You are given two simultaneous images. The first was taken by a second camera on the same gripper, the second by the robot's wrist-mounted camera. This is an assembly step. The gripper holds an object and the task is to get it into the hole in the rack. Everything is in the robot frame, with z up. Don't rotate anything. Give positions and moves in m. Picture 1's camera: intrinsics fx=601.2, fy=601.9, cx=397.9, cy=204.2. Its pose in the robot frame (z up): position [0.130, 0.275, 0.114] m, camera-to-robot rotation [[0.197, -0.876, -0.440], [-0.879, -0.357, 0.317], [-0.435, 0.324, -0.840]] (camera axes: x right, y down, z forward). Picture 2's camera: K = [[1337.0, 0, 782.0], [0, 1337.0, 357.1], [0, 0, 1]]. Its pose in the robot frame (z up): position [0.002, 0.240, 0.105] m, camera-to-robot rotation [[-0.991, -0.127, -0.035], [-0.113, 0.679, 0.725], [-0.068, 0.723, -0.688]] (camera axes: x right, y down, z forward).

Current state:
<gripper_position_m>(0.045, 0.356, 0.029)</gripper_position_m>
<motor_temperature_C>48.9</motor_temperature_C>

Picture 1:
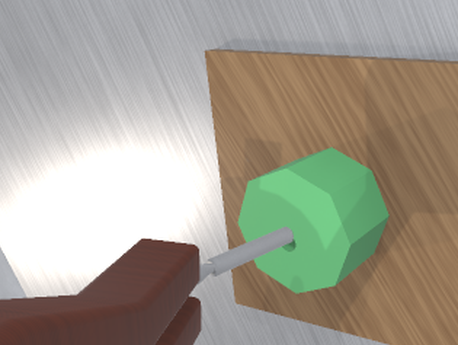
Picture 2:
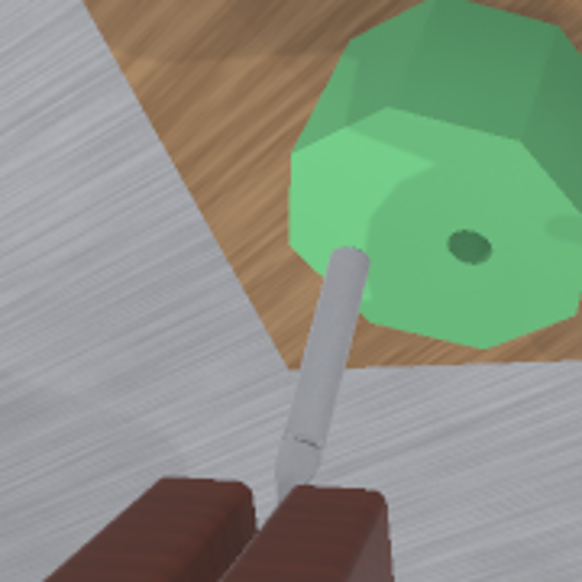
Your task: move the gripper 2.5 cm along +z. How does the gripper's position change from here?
(0.000, 0.000, 0.025)
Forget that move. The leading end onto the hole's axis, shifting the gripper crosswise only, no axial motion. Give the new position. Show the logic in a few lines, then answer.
Now at (0.045, 0.356, 0.029)
Move by (-0.011, 0.007, 0.000)
x: 0.045 - 0.011 = 0.034
y: 0.356 + 0.007 = 0.363
z: 0.029 + 0.000 = 0.029
Final answer: (0.034, 0.363, 0.029)
